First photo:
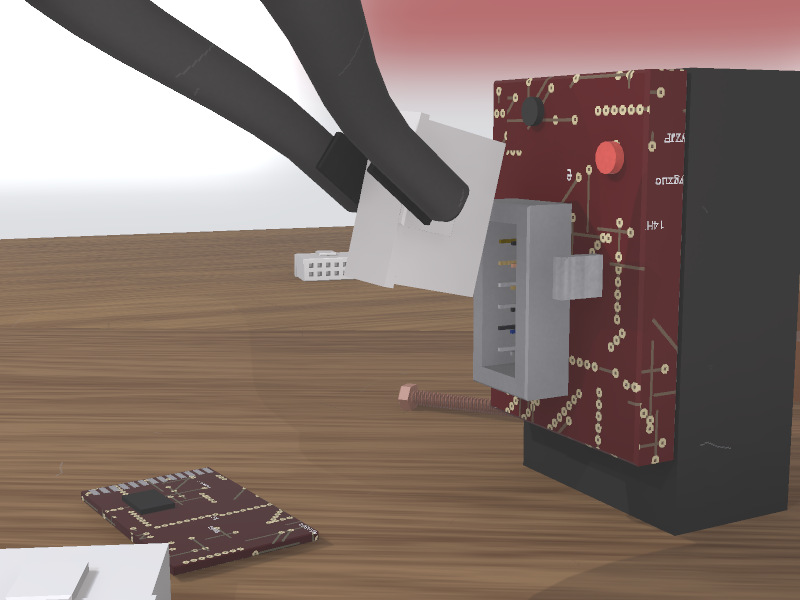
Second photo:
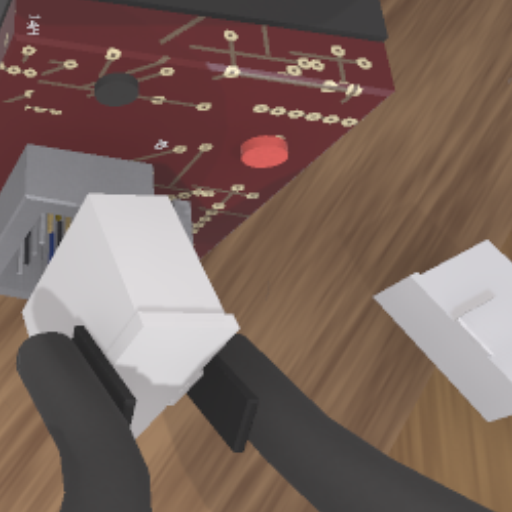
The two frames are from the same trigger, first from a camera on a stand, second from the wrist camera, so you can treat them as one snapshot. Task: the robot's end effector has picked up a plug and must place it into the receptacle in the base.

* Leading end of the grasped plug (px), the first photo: (469, 217)
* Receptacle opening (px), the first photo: (498, 297)
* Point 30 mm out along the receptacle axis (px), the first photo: (356, 310)
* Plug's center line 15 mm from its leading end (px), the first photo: (409, 203)
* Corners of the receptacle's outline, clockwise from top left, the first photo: (483, 220), (516, 224), (514, 378), (481, 366)
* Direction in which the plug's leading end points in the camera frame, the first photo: [0.74, 0.12, 0.66]
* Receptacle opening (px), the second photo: (50, 258)
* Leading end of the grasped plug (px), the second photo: (88, 257)
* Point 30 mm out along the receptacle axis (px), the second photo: (46, 436)
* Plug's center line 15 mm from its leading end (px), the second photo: (121, 345)
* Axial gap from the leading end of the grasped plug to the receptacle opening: 7 mm
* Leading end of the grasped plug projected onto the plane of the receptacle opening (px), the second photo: (88, 216)
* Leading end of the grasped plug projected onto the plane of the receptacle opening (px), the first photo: (501, 215)

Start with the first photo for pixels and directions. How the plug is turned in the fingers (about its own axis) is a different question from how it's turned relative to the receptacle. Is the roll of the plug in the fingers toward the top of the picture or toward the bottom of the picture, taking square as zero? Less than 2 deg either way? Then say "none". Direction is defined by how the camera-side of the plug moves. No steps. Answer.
Down

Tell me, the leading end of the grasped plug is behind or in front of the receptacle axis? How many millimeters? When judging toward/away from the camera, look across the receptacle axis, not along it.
3 mm in front

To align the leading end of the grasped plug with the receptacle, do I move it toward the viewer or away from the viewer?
Away

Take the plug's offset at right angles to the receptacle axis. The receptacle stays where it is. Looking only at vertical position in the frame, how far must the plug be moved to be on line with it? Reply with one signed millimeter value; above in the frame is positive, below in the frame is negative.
-15 mm

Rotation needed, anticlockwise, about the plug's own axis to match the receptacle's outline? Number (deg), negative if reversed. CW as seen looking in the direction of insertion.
3

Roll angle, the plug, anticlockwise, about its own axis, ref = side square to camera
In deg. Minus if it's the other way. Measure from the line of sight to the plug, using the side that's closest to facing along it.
2

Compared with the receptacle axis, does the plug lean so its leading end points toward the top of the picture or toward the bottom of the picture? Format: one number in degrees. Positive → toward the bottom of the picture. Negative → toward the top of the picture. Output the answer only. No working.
11

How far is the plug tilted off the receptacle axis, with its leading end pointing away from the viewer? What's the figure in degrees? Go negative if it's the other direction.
14

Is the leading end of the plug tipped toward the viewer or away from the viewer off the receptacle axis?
Away
